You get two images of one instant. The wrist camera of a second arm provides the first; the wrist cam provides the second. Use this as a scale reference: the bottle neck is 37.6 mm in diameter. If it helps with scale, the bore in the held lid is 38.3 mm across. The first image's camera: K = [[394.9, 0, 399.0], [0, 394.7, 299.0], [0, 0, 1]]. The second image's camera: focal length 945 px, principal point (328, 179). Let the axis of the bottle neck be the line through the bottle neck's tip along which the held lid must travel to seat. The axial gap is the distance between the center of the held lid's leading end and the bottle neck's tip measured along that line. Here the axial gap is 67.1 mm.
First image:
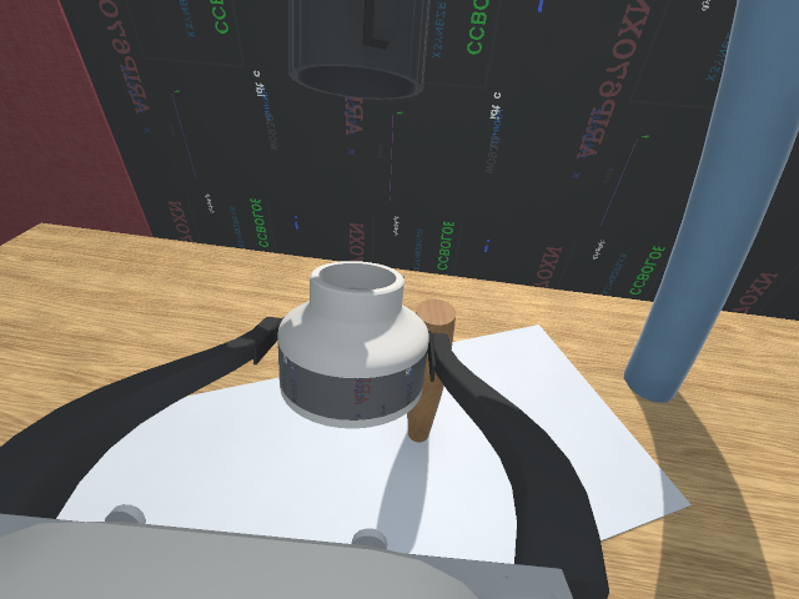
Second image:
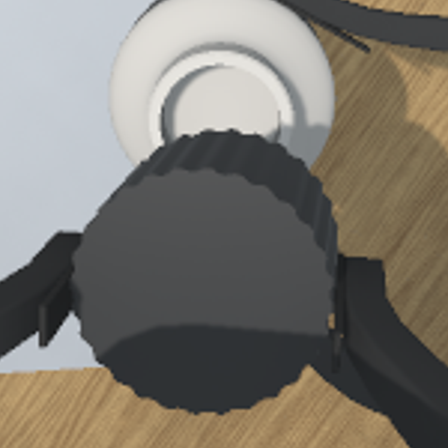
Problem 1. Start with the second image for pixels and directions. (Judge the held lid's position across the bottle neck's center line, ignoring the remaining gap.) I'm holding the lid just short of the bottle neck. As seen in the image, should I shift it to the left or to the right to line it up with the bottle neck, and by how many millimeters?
To the left, 2.7 mm

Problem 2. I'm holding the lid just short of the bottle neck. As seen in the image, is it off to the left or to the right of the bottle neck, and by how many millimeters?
To the right, 2.7 mm
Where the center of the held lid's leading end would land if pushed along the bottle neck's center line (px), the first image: (350, 278)

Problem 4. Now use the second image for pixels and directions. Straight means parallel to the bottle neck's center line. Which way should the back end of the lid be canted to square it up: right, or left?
It should be canted right.

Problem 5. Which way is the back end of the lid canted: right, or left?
It's canted left.
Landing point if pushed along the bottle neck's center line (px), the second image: (230, 140)
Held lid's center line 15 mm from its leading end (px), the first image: (359, 31)
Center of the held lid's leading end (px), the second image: (225, 238)
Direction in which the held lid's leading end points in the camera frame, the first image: [-0.07, 0.96, 0.27]
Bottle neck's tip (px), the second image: (221, 124)
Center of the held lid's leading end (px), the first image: (357, 84)
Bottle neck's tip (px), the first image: (357, 275)

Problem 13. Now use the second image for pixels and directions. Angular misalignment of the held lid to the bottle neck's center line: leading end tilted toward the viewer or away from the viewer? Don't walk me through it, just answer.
Away

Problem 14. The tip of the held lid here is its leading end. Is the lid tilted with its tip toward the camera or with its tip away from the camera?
It's tilted 2.1° with its tip away from the camera.
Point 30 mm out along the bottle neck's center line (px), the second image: (217, 159)
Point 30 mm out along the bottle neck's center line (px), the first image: (361, 199)

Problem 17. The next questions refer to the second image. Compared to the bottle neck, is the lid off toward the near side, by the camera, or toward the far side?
Toward the far side, 3.9 mm.

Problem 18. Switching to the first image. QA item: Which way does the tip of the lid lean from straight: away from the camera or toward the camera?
The tip leans 7.6° toward the camera.

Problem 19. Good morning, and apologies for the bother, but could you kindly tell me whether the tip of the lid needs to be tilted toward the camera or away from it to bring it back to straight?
Away
